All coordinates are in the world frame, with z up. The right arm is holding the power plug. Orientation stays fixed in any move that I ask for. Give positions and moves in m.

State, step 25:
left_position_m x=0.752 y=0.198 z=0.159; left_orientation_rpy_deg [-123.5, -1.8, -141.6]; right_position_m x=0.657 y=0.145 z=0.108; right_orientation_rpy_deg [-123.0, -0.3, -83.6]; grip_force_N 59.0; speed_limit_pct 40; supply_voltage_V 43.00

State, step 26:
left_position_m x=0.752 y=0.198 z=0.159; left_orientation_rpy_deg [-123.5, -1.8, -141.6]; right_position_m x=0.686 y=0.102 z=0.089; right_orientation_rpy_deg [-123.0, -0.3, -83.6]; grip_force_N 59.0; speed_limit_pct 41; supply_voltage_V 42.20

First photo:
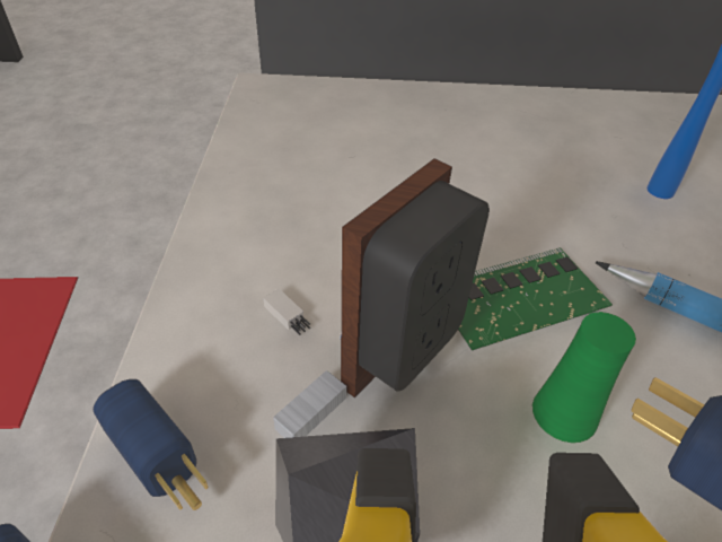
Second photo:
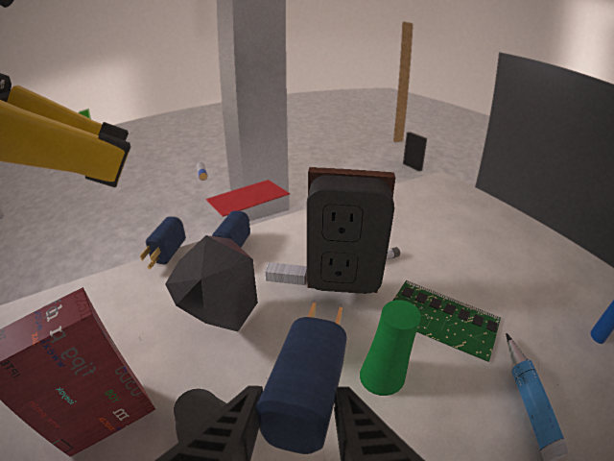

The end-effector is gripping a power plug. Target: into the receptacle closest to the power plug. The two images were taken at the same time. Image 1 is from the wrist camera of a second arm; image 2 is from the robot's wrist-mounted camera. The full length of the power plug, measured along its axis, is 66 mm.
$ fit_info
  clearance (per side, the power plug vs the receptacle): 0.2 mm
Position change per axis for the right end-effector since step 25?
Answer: x=0.029 y=-0.043 z=-0.019
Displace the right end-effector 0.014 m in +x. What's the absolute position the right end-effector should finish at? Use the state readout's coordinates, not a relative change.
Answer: x=0.700 y=0.102 z=0.089
